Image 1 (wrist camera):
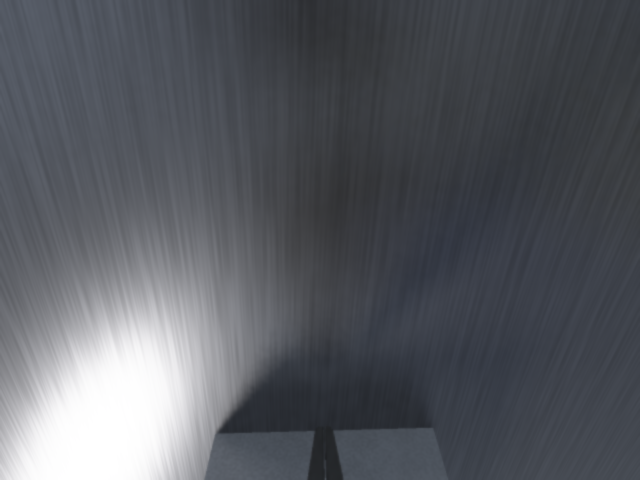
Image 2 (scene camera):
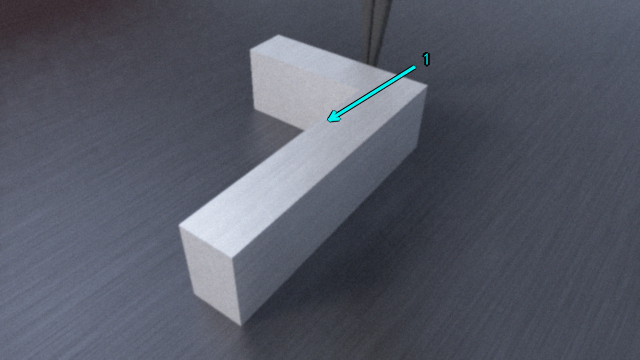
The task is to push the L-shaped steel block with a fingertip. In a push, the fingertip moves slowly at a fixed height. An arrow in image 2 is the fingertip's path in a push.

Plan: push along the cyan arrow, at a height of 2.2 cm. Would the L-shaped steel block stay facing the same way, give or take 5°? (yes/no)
yes

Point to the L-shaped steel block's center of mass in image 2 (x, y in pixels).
(321, 143)
